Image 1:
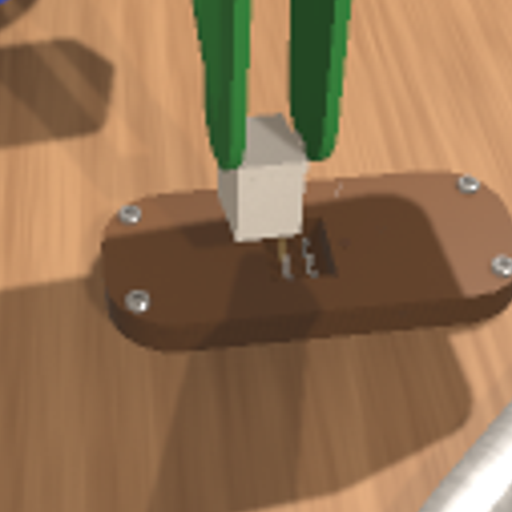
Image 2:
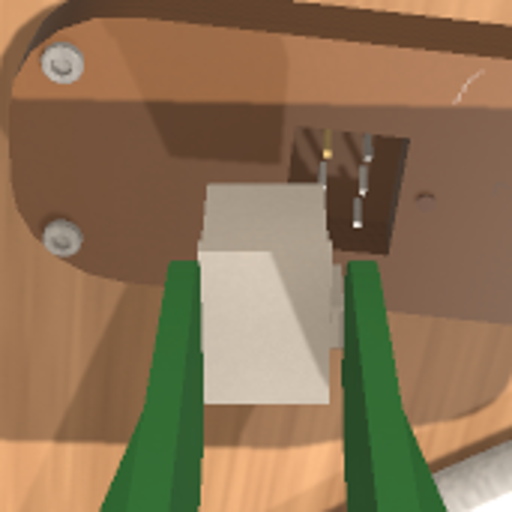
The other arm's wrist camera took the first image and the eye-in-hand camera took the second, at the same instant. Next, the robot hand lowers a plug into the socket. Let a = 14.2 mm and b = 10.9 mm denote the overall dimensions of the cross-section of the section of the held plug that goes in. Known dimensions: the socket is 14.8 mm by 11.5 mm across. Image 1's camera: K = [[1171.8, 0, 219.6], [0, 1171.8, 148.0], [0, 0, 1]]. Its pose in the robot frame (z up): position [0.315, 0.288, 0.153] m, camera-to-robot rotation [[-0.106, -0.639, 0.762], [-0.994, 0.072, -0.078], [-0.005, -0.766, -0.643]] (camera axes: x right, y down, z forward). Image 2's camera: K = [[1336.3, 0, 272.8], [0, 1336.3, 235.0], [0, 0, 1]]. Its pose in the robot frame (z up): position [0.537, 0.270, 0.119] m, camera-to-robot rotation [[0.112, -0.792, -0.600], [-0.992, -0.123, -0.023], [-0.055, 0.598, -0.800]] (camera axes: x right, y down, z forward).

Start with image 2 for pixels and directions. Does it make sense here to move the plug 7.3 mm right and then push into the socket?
Not yet. Tilt the plug's tail end 3° left and 8° to the far side, pivoting on its leading end. Twist it 6° clockwise, as seen from its tail end. Then make that move, and guide it straight in.
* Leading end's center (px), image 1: (258, 215)
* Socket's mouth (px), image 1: (297, 248)
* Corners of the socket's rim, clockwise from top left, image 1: (258, 222), (321, 216), (338, 275), (271, 281)
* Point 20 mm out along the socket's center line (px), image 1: (302, 161)
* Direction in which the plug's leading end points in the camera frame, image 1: [-0.02, 0.85, 0.52]
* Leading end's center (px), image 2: (265, 247)
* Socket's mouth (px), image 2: (343, 192)
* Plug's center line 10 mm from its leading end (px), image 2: (265, 301)
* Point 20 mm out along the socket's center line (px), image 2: (340, 319)
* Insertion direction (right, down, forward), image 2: [0.06, -0.60, 0.80]
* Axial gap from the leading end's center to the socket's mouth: 9.6 mm
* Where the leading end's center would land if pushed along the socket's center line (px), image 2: (271, 191)
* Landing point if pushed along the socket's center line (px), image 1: (257, 255)
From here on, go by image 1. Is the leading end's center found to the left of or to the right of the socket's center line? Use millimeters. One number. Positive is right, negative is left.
-7.0
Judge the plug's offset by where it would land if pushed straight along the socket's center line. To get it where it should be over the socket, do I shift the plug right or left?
right
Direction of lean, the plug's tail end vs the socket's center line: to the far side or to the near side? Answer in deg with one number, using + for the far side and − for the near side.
9
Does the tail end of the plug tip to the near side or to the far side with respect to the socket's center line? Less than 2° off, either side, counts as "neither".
Far side
